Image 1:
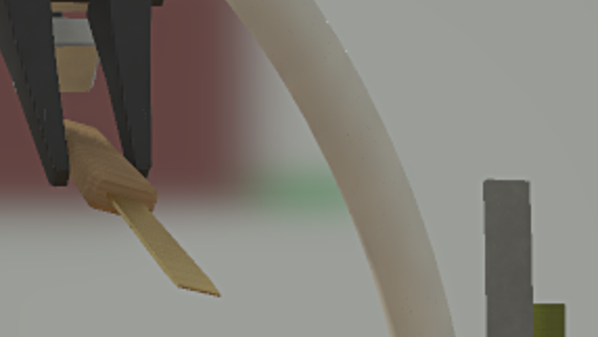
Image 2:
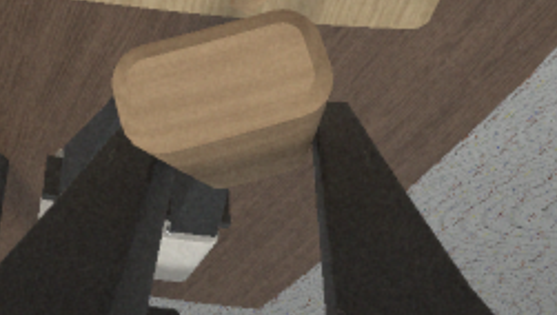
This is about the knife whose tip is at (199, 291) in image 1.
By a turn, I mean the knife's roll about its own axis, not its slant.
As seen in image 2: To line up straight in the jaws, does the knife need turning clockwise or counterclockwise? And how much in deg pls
17° clockwise
